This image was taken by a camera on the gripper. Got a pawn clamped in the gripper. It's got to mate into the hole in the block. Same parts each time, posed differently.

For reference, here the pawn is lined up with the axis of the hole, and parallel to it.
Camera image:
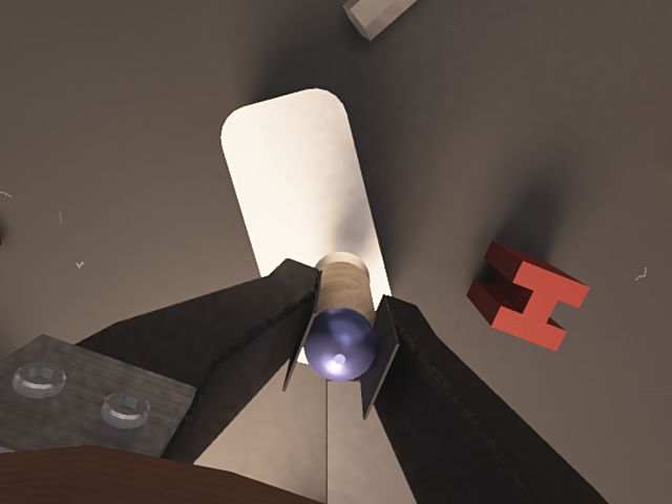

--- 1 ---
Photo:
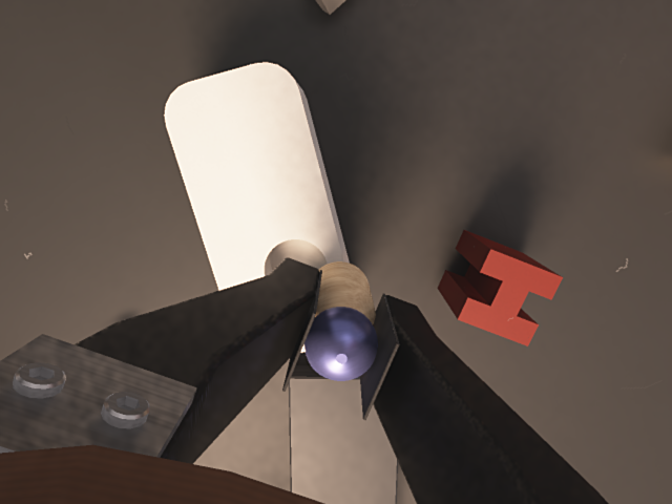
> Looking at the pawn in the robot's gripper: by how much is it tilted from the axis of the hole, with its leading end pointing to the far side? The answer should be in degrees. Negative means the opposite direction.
0

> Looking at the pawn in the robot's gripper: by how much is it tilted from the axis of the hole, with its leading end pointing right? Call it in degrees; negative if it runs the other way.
-1

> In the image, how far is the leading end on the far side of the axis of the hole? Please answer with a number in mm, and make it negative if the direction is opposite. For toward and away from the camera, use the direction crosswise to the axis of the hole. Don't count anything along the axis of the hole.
4

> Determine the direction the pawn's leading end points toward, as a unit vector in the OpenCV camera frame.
[0.00, -0.22, 0.98]
